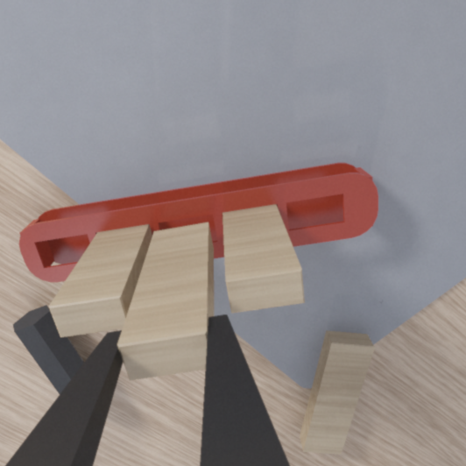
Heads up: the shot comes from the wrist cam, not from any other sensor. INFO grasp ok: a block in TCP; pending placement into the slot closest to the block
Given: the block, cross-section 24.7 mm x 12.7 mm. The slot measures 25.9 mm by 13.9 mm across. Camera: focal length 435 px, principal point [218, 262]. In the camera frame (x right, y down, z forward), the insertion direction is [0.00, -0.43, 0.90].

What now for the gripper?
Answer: Shift the block 1.2 mm right and 0.8 mm towards the camera. Then slide it straight in.
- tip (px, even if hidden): [184, 239]
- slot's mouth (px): [188, 232]
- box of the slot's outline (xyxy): [157, 214, 217, 249]
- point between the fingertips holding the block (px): [168, 328]
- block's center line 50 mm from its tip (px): [176, 294]
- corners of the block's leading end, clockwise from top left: [155, 231], [207, 223], [212, 246], [161, 255]
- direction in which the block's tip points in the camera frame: [-0.01, -0.43, 0.90]
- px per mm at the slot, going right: 2.1
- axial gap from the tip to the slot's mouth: 7.2 mm
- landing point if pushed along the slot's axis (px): [185, 233]
